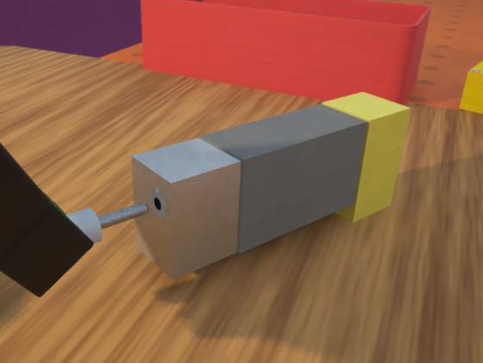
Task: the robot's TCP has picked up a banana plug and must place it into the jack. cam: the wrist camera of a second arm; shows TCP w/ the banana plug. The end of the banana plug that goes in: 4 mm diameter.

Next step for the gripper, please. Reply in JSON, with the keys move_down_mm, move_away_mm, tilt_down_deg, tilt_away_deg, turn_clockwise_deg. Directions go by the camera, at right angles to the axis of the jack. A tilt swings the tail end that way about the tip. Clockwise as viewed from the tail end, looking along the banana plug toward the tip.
{"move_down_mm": 0.1, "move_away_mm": 0.0, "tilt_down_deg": 0, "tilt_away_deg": 0, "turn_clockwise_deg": 0}
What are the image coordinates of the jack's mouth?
(157, 203)
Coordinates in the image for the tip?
(146, 207)
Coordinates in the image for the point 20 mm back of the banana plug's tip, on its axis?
(87, 227)
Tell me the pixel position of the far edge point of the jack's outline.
(154, 204)
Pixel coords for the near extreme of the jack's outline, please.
(160, 202)
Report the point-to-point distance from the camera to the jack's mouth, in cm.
17.5 cm
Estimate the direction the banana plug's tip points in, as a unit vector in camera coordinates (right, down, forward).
[0.78, -0.28, 0.55]
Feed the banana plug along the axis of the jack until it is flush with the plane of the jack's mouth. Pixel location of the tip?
(157, 203)
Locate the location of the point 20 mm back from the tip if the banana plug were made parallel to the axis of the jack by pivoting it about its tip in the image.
(87, 226)
